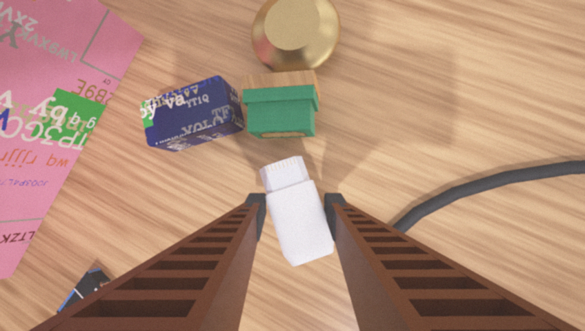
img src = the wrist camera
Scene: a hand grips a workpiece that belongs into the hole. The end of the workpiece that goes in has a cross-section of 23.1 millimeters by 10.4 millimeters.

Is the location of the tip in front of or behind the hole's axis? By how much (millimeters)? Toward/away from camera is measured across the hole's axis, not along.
Unclear from this view: somewhere between 13.0 mm in front and 1.0 mm in front. I'd look again from closer, or from another side.

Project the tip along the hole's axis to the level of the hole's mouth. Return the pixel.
(280, 133)

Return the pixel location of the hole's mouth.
(282, 134)

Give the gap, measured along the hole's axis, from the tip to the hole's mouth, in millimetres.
15.8

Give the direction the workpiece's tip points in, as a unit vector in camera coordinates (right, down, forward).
[-0.32, -0.92, 0.23]

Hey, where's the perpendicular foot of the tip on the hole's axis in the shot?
(282, 164)

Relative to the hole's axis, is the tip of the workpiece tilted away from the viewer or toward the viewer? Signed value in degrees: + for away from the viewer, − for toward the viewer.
9

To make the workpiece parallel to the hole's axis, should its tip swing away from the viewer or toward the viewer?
Toward

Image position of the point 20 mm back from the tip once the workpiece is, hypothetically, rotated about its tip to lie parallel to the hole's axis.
(280, 202)

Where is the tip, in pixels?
(280, 163)

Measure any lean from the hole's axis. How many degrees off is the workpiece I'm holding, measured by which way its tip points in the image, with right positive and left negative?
-18°

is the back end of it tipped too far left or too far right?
right

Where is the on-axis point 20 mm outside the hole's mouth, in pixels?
(282, 172)

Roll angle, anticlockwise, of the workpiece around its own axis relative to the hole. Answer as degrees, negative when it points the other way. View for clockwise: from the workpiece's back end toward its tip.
-11

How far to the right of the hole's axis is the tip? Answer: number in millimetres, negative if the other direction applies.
-1.0
